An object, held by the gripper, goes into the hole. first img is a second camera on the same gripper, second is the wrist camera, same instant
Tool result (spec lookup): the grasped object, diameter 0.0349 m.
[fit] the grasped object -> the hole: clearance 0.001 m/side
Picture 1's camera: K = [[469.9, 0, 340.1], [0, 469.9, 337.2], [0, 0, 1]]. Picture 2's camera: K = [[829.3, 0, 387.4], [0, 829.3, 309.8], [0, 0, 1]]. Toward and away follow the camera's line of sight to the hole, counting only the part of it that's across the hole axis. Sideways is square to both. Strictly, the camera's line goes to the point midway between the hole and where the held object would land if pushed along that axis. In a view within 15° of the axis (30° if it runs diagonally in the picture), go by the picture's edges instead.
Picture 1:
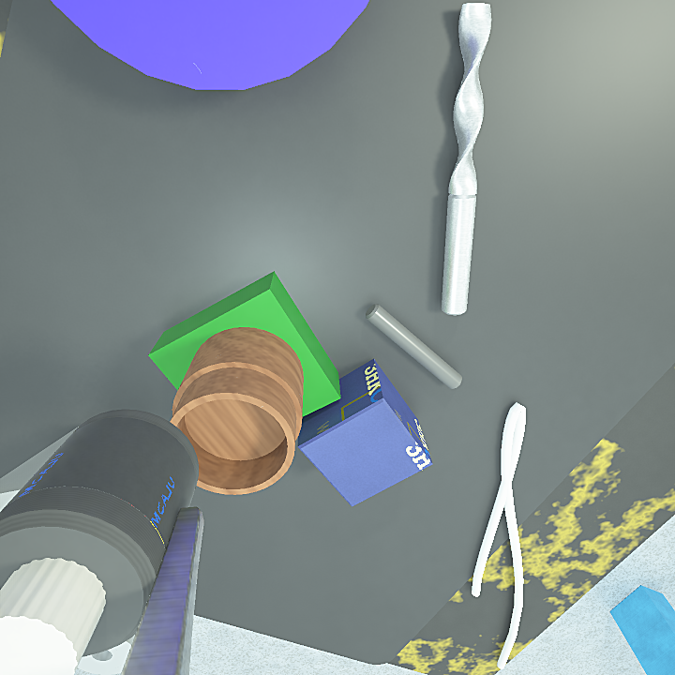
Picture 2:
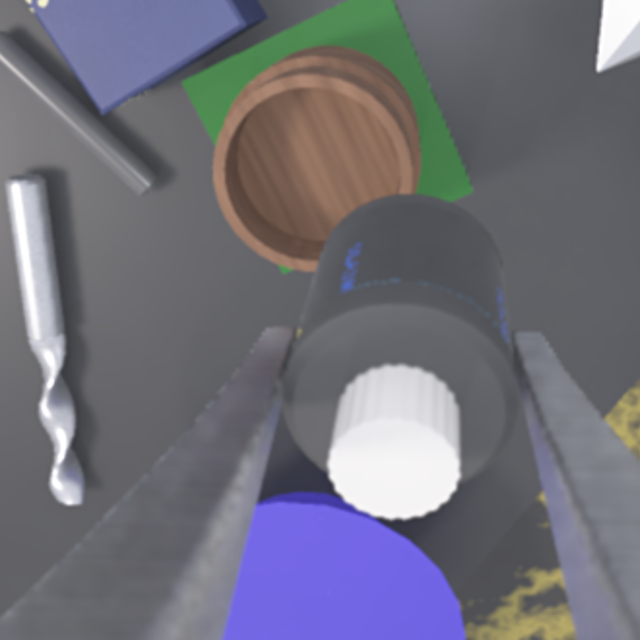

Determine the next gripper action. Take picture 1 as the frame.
Swing the object's rear end 8 deg further from the camera, pivoting on its leading end. Shift the object 24.5 mm to the right and 2.8 mm further from the camera. Then push it straight in.
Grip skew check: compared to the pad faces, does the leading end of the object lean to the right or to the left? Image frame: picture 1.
Left
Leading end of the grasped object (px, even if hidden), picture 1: (134, 464)
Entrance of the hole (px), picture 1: (230, 446)
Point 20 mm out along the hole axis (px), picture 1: (219, 491)
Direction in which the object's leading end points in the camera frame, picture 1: [-0.08, -0.31, 0.95]
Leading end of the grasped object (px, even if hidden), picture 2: (410, 275)
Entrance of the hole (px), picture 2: (312, 177)
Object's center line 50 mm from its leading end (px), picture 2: (396, 443)
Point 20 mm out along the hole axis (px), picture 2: (301, 202)
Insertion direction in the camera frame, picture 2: [0.02, -0.38, 0.92]
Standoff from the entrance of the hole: 21.3 mm
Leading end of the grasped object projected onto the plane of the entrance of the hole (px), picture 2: (410, 241)
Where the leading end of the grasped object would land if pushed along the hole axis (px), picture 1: (158, 417)
